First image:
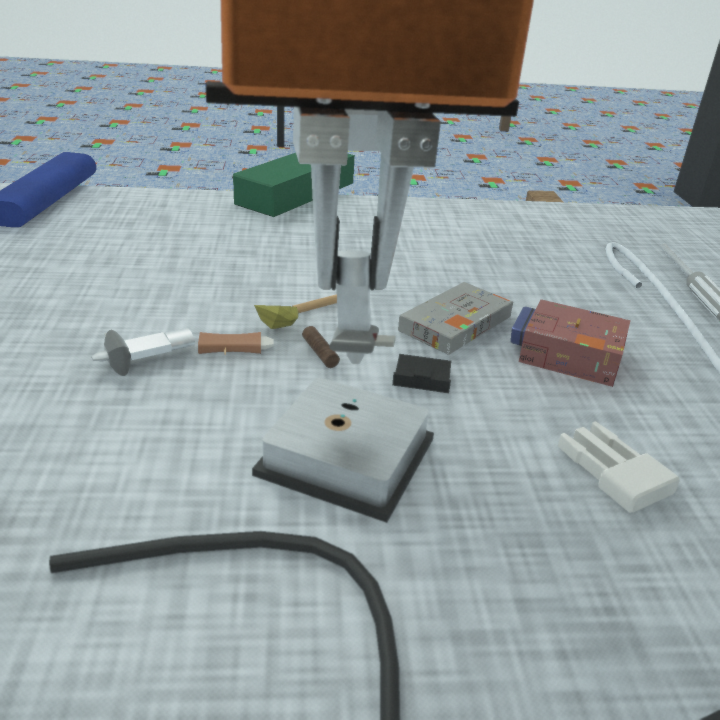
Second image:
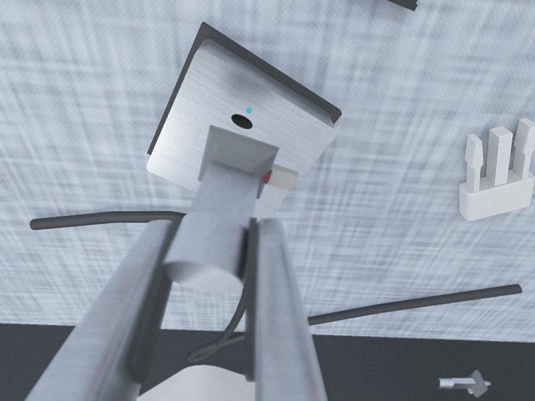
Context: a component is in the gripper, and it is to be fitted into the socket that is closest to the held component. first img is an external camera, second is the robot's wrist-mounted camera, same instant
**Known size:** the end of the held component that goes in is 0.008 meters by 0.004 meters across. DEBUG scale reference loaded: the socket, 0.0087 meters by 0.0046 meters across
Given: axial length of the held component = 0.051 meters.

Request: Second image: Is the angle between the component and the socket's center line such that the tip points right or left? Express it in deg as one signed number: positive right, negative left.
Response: 5

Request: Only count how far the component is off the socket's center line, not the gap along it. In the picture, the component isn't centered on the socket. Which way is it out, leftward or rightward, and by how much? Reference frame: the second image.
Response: Rightward, 1 mm

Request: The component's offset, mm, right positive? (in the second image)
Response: 1 mm

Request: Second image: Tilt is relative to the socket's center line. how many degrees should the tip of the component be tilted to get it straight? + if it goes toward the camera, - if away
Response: +2°

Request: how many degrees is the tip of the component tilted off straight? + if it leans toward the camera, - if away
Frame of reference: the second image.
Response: -2°

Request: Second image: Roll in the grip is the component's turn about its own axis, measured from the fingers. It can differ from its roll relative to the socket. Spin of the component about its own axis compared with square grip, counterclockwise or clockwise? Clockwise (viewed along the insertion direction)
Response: Clockwise

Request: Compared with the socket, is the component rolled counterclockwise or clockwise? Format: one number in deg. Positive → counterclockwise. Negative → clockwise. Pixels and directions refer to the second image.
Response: 14

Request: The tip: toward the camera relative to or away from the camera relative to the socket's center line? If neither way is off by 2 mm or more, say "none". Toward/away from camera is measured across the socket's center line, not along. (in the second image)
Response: Toward

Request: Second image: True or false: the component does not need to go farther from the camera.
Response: False

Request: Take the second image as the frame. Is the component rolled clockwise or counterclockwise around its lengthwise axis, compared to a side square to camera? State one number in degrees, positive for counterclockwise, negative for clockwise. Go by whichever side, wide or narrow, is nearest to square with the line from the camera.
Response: 0
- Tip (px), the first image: (355, 363)
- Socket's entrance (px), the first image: (350, 406)
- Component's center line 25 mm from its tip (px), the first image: (354, 312)
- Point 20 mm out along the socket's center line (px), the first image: (352, 369)
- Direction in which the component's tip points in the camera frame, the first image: [0.02, 0.86, 0.51]
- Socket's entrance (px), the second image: (242, 121)
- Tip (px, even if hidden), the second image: (243, 143)
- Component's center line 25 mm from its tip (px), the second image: (228, 190)
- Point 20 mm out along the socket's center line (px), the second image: (238, 149)
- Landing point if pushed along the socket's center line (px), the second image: (246, 113)
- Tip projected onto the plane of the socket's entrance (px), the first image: (352, 402)
